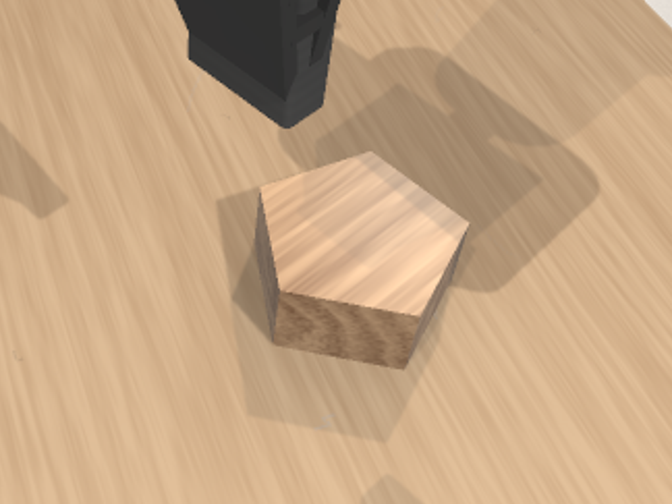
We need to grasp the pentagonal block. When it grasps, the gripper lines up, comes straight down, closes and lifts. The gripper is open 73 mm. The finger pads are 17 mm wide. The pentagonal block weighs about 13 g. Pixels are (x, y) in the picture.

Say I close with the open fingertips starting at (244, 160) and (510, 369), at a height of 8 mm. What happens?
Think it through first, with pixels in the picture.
Way in: clear.
The fingers overlap it by 11 mm from their tips.
Width at the pads: 41 mm
Once gripped, the pads press on it about 20° from head-on.
Weight: about 13 g
Center of mass: (353, 259), 3 mm horizontally from the middle of where it's gripped
The pads can hold that.
Answer: It's held firmly, and lifts cleanly.
